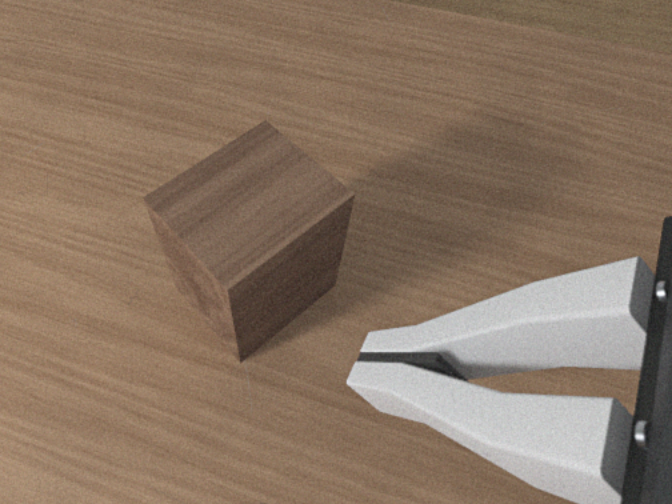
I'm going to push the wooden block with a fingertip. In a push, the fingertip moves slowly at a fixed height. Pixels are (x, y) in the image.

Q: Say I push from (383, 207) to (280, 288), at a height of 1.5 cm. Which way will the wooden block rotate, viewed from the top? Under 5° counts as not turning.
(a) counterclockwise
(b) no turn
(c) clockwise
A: c
